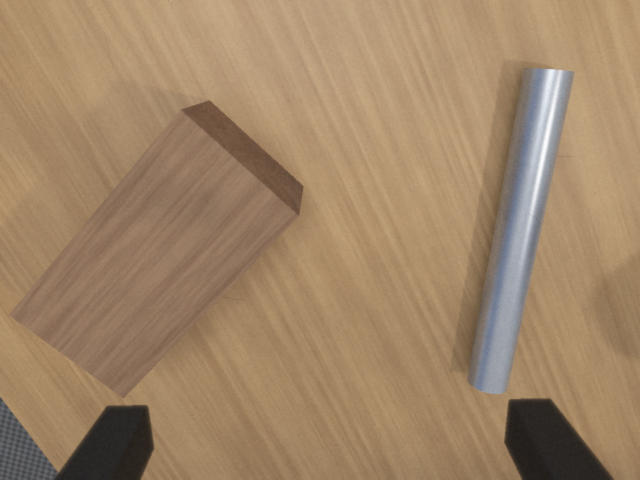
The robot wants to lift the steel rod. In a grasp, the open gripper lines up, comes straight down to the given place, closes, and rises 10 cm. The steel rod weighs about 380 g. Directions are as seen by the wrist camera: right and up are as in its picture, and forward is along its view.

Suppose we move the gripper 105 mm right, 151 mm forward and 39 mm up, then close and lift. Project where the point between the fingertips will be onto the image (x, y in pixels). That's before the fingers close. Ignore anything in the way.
(544, 233)

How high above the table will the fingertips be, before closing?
5 mm

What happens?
It's held firmly, and lifts cleanly.
